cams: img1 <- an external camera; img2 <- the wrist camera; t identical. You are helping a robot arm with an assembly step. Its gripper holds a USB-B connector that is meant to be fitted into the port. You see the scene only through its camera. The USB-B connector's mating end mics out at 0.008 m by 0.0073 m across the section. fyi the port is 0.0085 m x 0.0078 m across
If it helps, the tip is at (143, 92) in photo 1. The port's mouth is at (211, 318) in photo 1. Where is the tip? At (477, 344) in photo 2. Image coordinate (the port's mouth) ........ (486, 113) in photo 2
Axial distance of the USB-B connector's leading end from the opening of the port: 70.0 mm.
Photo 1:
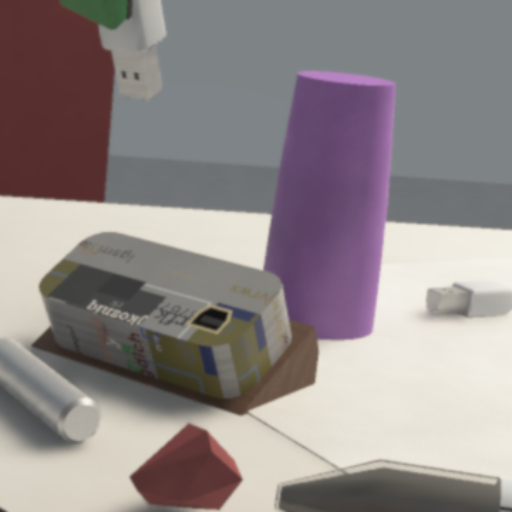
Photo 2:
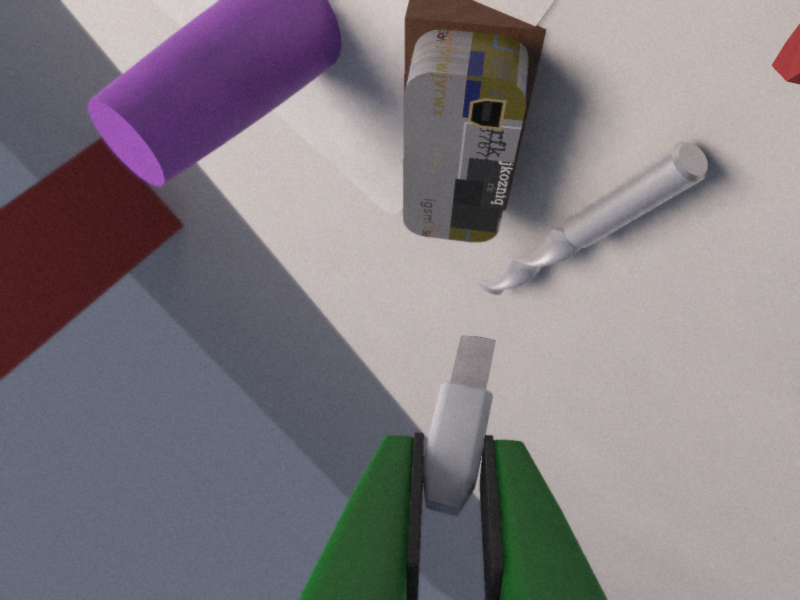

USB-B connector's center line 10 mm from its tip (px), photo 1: (136, 51)
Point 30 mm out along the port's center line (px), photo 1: (190, 225)
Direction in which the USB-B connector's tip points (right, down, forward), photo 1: [0.15, 0.82, 0.55]
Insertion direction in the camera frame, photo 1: [0.19, 0.76, 0.63]
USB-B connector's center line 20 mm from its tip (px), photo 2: (458, 433)
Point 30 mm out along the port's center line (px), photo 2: (477, 196)
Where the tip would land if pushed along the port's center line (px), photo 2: (498, 119)
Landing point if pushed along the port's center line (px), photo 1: (199, 325)

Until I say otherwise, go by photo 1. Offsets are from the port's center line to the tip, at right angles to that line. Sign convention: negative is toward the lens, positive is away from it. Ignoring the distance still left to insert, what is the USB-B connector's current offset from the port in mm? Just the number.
-1.6

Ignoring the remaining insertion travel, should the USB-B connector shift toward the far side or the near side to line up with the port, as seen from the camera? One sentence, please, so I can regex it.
It should shift toward the far side.

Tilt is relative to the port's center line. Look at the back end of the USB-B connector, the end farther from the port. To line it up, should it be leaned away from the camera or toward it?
Toward it

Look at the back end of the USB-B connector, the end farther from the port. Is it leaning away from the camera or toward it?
Away

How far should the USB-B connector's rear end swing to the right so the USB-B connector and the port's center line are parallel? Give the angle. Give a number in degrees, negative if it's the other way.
-3

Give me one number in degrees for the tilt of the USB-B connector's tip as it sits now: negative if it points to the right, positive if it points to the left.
+3°

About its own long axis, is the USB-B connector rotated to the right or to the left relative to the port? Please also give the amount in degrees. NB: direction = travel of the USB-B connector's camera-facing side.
2° right
